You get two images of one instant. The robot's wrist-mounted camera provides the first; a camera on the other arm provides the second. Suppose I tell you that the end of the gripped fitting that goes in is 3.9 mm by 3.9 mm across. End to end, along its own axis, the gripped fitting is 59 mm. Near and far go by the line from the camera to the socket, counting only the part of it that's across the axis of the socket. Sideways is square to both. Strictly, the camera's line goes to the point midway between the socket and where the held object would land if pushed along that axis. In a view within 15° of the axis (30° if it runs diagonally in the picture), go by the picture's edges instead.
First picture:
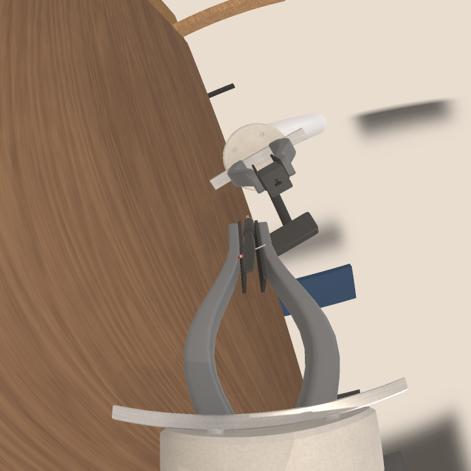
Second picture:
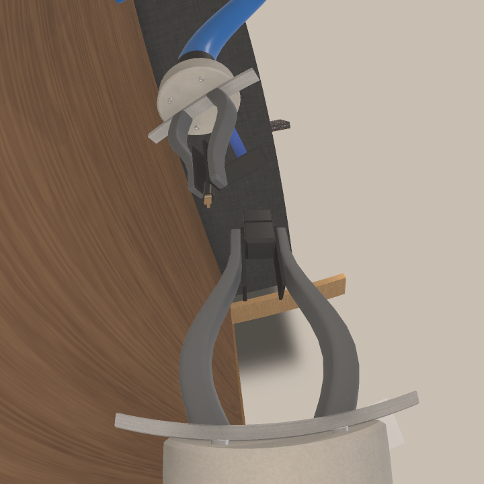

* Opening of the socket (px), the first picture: [277, 181]
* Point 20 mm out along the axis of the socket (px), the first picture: [283, 190]
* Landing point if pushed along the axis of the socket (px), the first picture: [248, 216]
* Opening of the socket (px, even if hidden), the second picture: [256, 220]
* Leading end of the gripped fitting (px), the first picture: [248, 217]
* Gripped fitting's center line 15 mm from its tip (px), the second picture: [209, 190]
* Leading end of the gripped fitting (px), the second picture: [208, 205]
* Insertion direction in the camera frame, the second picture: [0.02, 0.72, -0.70]

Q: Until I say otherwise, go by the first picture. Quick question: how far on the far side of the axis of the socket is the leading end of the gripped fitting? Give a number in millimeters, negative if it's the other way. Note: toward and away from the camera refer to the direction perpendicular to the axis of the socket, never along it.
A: 14.8

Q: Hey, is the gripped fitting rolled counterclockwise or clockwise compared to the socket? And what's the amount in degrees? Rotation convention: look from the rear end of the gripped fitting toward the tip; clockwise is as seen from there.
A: Hard to tell from this view: somewhere between 14.0° clockwise and 25.0° counterclockwise. I'd look again from closer, or from another side.
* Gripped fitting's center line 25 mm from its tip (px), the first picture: [248, 234]
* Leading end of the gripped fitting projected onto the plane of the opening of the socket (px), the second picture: [207, 207]
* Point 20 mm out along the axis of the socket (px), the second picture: [254, 200]

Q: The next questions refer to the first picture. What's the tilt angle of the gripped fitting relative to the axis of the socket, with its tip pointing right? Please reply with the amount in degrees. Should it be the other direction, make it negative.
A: 2.6
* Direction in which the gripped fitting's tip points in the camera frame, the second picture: [0.07, 0.70, -0.71]
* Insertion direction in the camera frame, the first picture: [0.00, -0.43, 0.90]
